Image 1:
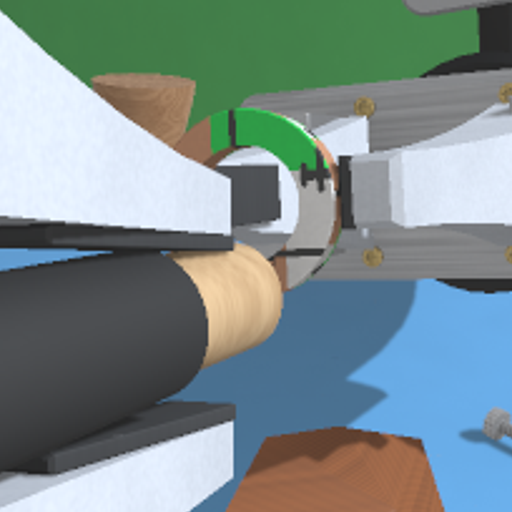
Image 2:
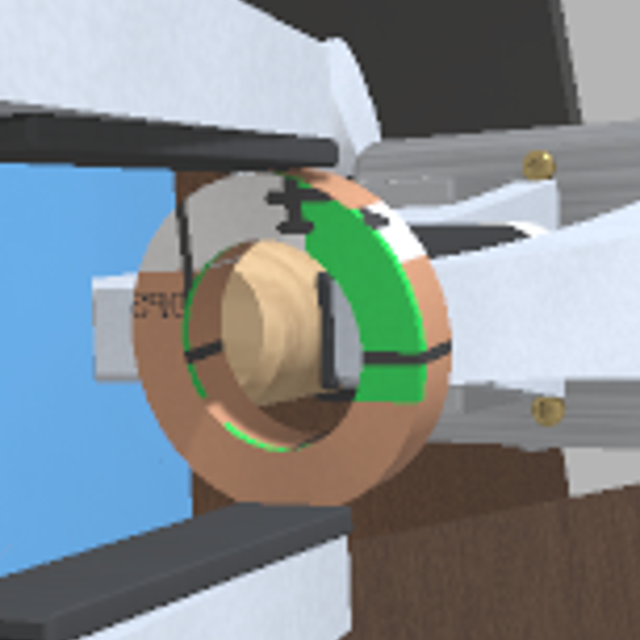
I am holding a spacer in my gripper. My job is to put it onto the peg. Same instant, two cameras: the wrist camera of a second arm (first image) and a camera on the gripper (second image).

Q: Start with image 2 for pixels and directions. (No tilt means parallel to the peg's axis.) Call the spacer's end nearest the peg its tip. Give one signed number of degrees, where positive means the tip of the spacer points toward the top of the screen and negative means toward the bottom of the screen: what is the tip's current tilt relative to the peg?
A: 7
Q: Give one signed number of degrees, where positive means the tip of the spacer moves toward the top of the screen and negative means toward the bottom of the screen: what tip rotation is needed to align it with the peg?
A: -7
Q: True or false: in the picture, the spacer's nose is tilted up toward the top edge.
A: True
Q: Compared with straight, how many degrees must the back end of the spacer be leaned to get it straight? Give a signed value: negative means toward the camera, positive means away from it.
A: -4°
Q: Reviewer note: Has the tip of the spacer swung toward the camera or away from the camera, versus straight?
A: The tip has swung 4° toward the camera.
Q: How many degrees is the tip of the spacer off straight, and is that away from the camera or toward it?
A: 4°, toward the camera
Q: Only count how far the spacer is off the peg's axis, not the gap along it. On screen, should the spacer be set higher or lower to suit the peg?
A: higher
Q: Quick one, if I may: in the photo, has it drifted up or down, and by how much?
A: Down, 1 mm
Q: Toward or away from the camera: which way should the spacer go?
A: Away from the camera
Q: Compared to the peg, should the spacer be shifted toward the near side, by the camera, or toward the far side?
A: Toward the far side, 12 mm.
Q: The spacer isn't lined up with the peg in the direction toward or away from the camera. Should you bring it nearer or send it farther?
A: Farther
